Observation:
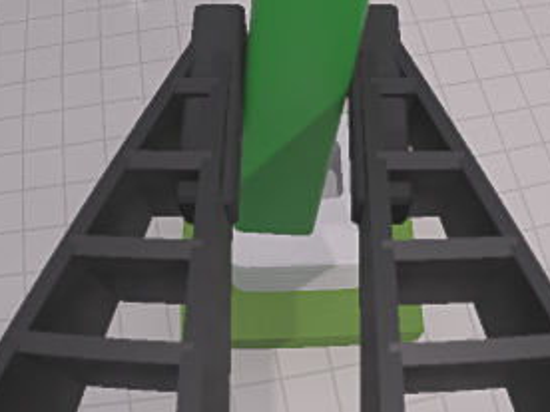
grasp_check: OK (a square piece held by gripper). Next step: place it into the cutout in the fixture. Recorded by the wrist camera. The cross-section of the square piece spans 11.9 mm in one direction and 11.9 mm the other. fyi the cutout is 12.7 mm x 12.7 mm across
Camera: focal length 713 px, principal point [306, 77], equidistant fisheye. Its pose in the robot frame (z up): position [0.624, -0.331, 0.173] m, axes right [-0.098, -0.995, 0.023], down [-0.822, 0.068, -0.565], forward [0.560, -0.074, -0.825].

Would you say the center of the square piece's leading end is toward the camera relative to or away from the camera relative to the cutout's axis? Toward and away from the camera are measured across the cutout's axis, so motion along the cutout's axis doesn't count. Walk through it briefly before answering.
Leading end at [274, 201], cutout at [308, 168]
Gap along the axis ≈ 22.7 mm
Pushed straight in, it lands at [276, 253]
Its miss has a component of 84.9 px toward the camera
Scale that way ≈ 4.95 px/mm
Offset = 84.9 / 4.95 = 17.2 mm
Answer: Toward

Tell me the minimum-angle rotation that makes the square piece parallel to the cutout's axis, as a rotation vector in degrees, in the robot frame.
[-7, -9, 0]

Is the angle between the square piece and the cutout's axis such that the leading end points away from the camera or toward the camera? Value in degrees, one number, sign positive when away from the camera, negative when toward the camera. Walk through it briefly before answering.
Leading end at [274, 201]
30 mm back along its center line: [296, 57]
If it were straight, that would be at [269, 91]
The difference has a component of 37.3 px away from the camera
At about 7.07 px/mm, that's 37.3 / 7.07 = 5.3 mm
Its back end leans asin(5.3 / 30) = 10° that way, so its leading end points toward the camera
Answer: -10

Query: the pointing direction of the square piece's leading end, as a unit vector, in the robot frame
[-0.16, 0.12, -0.98]

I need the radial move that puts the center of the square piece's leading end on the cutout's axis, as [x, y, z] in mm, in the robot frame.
[16.5, -7.4, 0.0]

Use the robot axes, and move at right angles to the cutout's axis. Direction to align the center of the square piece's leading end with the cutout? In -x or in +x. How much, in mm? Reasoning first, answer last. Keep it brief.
Move right ≈ 5.7 mm, along [-0.10, -0.99, 0.00]
Move away from the camera ≈ 17.2 mm, along [0.99, -0.10, 0.00]
x: 5.7 × -0.1 + 17.2 × 0.99 = 16.5 mm
Answer: +x, 16.5 mm

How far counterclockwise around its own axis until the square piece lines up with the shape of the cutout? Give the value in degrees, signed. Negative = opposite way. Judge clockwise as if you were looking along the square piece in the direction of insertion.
3

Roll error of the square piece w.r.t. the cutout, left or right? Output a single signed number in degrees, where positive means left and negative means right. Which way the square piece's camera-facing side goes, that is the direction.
3

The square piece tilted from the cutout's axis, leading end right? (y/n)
No

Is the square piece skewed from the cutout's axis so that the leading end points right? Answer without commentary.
No
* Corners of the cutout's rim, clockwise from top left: [274, 140], [339, 138], [344, 198], [275, 200]
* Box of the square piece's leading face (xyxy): [232, 167, 314, 236]
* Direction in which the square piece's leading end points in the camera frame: [-0.12, 0.70, 0.71]
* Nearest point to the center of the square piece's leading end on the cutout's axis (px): [311, 105]
